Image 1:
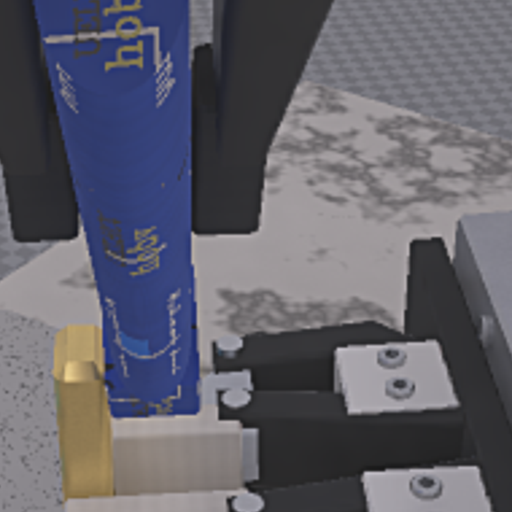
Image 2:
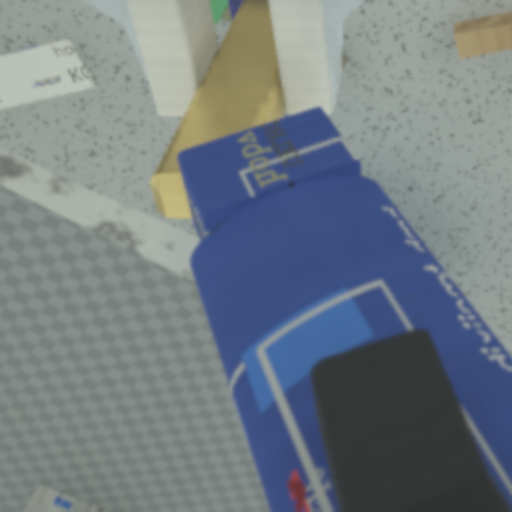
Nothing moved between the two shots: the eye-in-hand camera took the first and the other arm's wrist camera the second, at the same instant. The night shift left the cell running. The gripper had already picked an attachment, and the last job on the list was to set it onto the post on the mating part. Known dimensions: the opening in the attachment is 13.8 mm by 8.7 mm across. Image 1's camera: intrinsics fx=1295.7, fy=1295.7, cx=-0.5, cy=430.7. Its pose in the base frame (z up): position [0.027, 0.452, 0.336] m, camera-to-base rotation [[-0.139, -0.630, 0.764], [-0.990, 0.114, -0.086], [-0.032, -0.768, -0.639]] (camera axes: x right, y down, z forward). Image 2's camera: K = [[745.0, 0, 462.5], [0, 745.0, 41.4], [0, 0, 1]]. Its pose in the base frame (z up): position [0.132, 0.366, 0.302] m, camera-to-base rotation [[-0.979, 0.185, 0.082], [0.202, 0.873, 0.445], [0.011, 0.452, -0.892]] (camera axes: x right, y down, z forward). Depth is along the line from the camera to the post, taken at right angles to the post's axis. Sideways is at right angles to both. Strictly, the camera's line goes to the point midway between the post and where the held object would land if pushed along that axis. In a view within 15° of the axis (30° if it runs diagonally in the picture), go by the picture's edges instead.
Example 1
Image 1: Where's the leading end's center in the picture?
(153, 358)

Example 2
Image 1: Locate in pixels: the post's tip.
(80, 342)

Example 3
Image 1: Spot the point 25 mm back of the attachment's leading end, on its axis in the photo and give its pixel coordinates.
(144, 277)

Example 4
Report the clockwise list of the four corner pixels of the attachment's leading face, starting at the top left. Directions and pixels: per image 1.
(107, 304), (194, 299), (201, 415), (110, 419)

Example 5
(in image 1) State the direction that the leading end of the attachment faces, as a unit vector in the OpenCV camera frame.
[0.15, 0.34, 0.93]

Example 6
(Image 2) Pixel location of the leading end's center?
(258, 165)

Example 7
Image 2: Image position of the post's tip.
(197, 206)

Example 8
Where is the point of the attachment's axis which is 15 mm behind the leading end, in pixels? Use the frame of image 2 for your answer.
(303, 248)

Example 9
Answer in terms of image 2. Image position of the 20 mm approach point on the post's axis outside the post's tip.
(145, 333)

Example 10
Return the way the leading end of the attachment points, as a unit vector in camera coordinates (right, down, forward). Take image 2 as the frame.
[-0.52, -0.47, 0.72]

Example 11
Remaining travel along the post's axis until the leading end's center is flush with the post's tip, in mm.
4.5 mm

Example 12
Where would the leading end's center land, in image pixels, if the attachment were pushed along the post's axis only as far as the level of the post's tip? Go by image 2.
(266, 142)

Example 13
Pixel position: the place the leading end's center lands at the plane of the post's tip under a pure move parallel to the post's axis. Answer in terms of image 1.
(153, 384)

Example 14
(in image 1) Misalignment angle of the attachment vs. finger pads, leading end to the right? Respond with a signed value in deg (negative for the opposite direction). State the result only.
3

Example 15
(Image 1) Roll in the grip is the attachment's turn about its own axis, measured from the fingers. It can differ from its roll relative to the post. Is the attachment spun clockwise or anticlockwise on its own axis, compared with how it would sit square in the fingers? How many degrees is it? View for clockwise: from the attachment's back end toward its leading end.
1° anticlockwise

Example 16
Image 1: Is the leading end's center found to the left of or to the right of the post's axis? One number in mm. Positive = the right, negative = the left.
10.2

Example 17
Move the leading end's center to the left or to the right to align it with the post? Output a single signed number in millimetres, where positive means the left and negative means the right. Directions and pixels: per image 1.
10.2

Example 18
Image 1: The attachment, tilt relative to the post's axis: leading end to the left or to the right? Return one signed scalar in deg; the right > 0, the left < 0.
3

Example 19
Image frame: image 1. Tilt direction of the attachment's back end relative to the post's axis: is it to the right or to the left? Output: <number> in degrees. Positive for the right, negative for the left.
-3

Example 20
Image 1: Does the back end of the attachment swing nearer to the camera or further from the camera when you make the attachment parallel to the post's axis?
further

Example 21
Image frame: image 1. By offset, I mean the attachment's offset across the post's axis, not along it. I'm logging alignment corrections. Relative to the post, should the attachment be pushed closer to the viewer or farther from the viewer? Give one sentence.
It should be pushed farther from the viewer.

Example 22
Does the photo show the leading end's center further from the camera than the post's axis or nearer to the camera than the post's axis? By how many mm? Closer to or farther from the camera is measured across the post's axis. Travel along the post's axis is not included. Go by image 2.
13.8 mm nearer

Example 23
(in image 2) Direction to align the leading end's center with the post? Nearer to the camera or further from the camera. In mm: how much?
13.8 mm further
